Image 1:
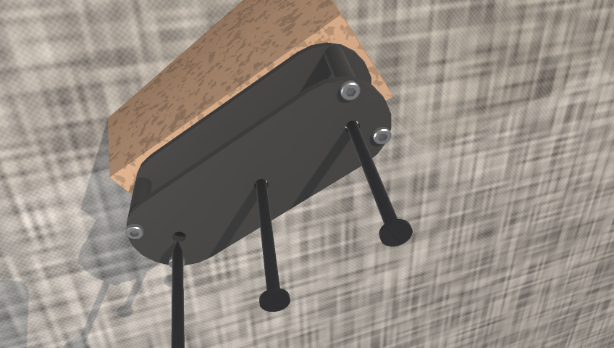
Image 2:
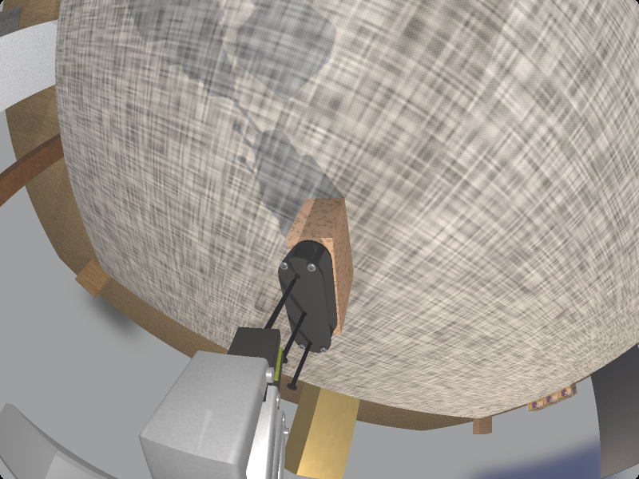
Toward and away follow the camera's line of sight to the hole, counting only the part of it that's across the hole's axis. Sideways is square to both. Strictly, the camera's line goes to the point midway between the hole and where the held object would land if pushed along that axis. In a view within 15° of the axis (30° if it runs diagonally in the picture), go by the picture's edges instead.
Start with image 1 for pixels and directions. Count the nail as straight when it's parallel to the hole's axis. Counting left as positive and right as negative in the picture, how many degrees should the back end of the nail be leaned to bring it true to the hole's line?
3°
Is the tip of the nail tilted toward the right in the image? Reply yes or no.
no
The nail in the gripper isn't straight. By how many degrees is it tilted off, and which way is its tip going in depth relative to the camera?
3°, tip away from the camera
